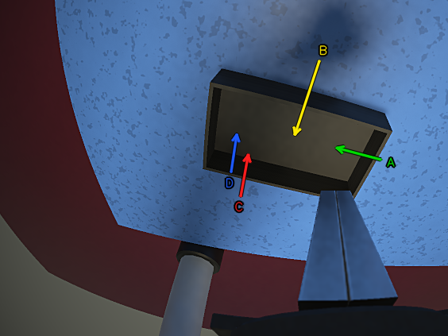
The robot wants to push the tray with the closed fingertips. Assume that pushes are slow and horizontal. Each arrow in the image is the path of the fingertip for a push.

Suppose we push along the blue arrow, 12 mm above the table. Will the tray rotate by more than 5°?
Yes.

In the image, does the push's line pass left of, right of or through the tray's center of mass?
Left of it

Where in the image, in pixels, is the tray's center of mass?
(291, 137)

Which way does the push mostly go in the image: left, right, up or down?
up

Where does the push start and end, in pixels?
From (231, 171) to (236, 134)
